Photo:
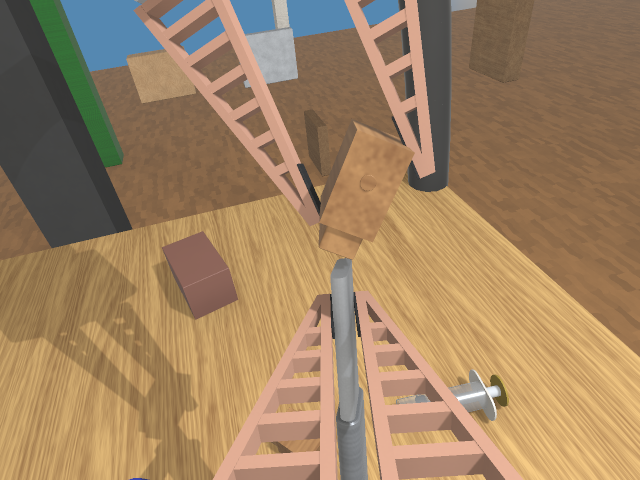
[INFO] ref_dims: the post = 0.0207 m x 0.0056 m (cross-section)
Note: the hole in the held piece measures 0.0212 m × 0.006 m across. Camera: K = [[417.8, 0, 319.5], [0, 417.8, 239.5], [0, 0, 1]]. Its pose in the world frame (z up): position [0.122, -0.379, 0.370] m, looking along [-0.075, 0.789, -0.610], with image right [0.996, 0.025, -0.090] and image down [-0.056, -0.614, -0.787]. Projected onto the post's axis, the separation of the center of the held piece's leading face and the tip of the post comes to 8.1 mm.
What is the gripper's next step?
Swing the held piece's rear end 25° left and 6° away from the camera, pivoting on its leading end. Turn it 10° clockwise, as seen from its rear end. Move the held piece 1.6 mm right and 8.8 mm towards the camera. Then slide it straight on.
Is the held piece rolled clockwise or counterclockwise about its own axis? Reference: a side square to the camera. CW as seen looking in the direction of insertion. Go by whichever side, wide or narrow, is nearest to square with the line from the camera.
Counterclockwise
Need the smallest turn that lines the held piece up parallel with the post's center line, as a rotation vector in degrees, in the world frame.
[-5, -24, 10]
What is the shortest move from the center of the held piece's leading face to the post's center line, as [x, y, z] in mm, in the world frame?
[1.9, -8.1, 3.3]
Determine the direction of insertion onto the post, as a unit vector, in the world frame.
[0.00, -0.37, -0.93]
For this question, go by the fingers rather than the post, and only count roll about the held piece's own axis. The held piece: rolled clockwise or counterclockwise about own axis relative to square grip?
Counterclockwise
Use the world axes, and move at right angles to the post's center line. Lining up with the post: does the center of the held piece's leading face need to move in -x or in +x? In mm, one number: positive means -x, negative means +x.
-1.9
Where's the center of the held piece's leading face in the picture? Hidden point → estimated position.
(335, 238)
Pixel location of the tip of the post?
(341, 267)
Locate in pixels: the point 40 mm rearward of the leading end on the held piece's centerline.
(380, 135)
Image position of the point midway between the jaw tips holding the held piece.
(370, 200)
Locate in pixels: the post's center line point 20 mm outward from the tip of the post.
(337, 212)
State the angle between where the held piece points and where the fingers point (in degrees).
48°
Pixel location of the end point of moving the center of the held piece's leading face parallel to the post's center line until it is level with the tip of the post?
(336, 259)
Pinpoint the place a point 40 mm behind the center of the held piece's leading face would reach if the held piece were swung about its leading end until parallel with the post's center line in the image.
(327, 126)
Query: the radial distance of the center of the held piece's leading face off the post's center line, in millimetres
9.0 mm
